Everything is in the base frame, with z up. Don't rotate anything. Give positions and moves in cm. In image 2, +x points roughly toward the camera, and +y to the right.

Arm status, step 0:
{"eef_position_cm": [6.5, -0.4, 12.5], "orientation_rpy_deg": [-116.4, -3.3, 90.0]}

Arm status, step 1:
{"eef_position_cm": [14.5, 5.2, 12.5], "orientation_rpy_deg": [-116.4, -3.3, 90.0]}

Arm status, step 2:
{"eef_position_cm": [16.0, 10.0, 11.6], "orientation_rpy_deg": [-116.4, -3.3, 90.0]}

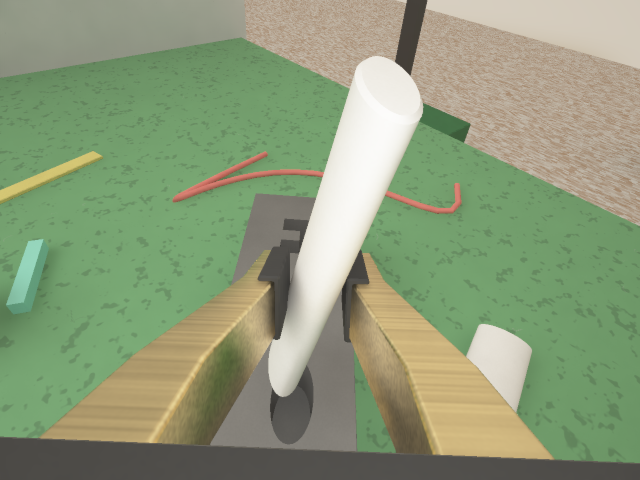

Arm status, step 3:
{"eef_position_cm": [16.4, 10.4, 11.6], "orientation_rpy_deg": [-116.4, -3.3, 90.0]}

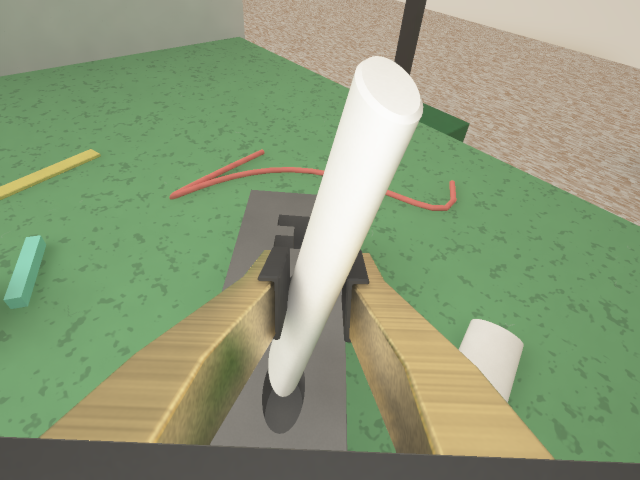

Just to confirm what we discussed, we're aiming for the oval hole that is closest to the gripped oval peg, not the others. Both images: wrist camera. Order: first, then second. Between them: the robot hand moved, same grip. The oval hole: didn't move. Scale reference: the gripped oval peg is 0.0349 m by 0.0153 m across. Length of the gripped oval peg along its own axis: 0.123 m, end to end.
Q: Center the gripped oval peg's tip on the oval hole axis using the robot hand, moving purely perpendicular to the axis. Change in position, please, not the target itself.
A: [0.6, 0.0, 0.0]
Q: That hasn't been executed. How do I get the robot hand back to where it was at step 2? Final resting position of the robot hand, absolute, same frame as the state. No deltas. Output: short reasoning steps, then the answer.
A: Now at [16.4, 10.4, 11.6]
Move by [-0.4, -0.4, 0.0]
x: 16.4 - 0.4 = 16.0
y: 10.4 - 0.4 = 10.0
z: 11.6 + 0.0 = 11.6
Answer: [16.0, 10.0, 11.6]
